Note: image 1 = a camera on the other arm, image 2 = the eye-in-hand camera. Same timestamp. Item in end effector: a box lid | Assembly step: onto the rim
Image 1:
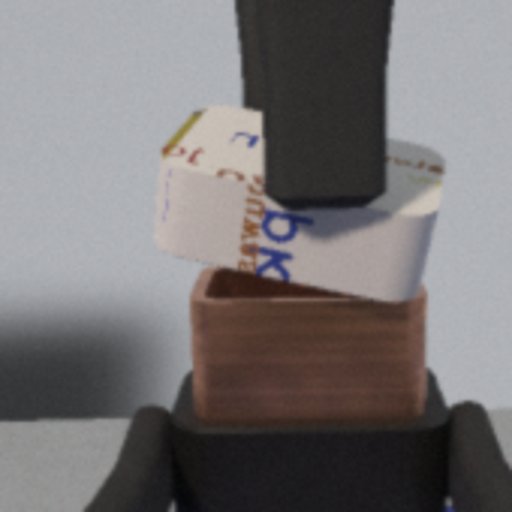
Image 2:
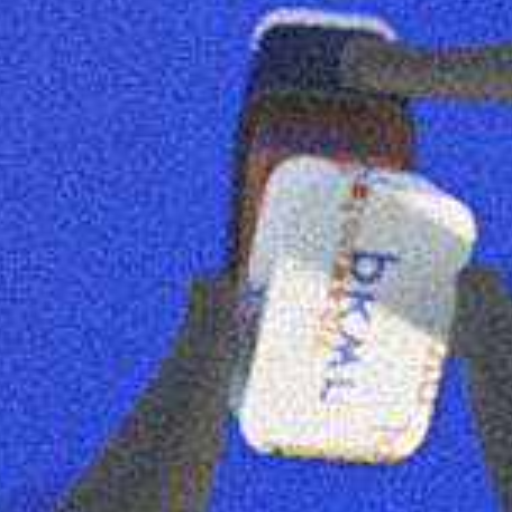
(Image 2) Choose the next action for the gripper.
Tilt the box lid's tail end 16 degrees left and 8 degrees away from the camera, pivoting on its leading end. Turn it 9 degrees counterclockwise, as seen from its tail end. Shift the box lid 2.6 mm left and 2.0 mm towards the camera. Then slide it straight on.
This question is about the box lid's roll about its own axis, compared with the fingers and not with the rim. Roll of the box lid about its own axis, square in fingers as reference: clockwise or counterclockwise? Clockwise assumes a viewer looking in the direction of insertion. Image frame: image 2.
Clockwise
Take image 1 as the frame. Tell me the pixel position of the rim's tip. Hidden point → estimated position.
[308, 281]
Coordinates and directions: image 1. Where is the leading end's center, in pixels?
[296, 238]
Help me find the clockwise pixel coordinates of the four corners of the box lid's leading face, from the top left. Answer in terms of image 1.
[196, 179], [428, 227], [416, 310], [143, 251]
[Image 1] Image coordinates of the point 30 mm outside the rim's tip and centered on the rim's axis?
[305, 93]
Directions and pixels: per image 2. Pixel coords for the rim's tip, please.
[316, 257]
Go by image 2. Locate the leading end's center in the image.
[331, 291]
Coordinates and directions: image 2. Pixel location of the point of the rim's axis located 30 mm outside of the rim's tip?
[313, 356]
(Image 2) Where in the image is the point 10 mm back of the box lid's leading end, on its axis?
[351, 314]
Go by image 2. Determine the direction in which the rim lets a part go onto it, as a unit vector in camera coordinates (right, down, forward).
[-0.02, -0.30, 0.95]
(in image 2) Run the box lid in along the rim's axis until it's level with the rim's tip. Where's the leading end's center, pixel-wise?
[331, 268]
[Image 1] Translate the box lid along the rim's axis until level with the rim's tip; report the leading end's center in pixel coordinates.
[297, 285]
